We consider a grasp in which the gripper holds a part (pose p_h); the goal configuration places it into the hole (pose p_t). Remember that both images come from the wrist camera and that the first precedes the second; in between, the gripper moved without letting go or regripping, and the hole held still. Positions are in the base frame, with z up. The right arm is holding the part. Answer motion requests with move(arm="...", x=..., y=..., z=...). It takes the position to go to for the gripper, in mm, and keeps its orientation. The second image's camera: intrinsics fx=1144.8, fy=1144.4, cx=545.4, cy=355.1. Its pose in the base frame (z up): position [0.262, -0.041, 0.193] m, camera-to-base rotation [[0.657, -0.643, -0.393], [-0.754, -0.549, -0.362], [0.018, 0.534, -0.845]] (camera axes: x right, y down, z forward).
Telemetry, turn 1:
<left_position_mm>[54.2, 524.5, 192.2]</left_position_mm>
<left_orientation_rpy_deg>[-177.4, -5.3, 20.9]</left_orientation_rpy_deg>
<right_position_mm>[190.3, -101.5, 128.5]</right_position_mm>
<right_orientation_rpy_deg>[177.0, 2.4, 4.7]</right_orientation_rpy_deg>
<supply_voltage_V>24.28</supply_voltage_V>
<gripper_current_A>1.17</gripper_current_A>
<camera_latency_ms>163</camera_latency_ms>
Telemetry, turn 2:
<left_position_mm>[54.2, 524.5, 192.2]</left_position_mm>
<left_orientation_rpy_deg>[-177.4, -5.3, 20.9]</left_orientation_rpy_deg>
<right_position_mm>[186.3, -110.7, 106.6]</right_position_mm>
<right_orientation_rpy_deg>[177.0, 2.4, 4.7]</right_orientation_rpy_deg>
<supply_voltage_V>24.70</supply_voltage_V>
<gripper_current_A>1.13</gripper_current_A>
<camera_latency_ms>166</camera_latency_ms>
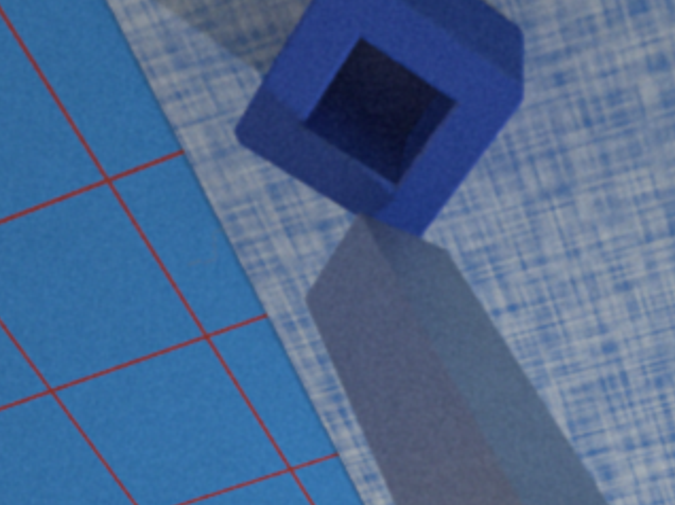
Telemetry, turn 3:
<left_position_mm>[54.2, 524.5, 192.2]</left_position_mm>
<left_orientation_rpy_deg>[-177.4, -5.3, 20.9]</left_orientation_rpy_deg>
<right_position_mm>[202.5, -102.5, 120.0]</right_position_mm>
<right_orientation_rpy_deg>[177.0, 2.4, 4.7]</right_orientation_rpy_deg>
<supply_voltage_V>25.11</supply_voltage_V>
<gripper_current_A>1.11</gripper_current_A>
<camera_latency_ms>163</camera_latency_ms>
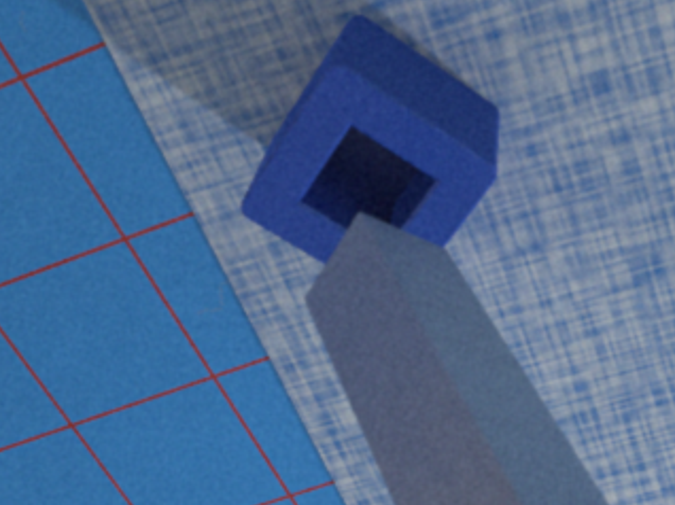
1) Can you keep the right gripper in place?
move(arm="right", x=202.5, y=-102.5, z=120.0)
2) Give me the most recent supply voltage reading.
25.11 V
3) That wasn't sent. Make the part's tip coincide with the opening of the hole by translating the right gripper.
move(arm="right", x=202.3, y=-98.1, z=98.0)
